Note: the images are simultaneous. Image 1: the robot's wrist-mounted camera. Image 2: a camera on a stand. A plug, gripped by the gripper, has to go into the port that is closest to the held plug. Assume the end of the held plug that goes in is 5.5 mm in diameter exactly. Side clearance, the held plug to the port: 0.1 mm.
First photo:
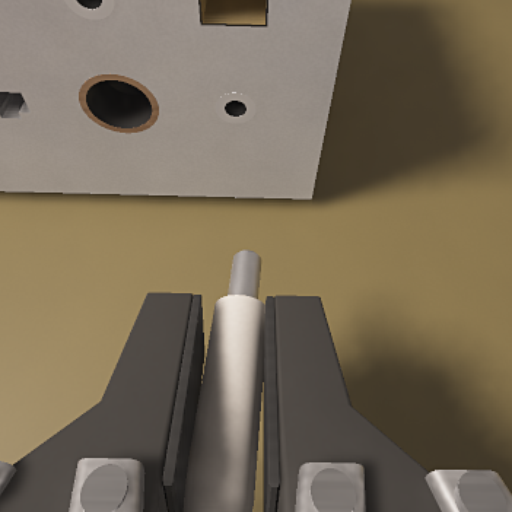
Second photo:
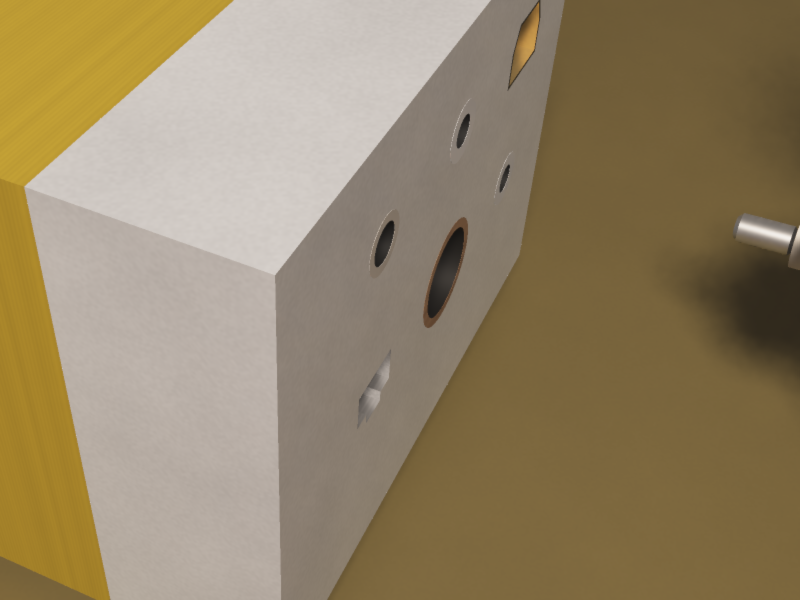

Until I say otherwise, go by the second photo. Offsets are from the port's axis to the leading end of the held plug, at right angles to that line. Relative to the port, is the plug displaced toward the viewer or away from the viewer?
Away from the viewer

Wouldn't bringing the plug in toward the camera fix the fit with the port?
Yes

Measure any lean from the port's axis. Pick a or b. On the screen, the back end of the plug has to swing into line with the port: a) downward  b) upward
a

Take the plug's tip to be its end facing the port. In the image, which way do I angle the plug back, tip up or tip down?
Tip up

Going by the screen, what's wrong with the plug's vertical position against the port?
It's high

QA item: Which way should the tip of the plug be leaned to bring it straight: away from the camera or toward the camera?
The tip should be leaned 7° toward the camera.

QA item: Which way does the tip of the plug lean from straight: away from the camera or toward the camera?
The tip leans 7° away from the camera.
